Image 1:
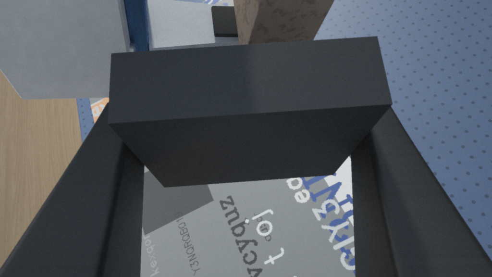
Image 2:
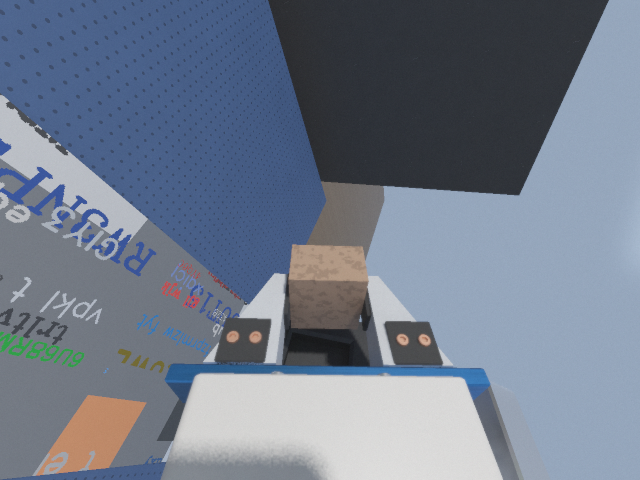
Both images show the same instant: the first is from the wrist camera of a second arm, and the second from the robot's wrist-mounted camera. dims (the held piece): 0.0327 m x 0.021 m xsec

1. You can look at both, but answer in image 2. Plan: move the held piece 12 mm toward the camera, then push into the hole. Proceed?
No. Swing the held piece's tail end 2.0° right and 2.8° away from the camera, pivoting on its leading end. Twist it 10.3° clockwise, as seen from its tail end. Then make that move, and slide it straight in.

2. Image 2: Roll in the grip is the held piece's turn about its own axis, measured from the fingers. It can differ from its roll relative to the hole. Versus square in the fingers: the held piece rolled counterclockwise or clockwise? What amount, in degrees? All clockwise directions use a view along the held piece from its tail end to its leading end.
0.0°
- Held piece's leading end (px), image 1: (284, 33)
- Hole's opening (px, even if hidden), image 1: (252, 103)
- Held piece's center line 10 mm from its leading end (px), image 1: (279, 7)
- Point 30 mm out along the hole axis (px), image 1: (244, 15)
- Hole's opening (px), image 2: (318, 354)
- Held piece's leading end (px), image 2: (324, 310)
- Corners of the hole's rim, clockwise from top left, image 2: (292, 330), (350, 342), (347, 382), (281, 367)
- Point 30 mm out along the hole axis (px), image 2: (322, 321)
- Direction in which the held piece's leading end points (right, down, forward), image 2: [-0.04, 0.75, 0.66]
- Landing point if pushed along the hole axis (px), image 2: (320, 335)
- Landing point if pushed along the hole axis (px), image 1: (293, 101)
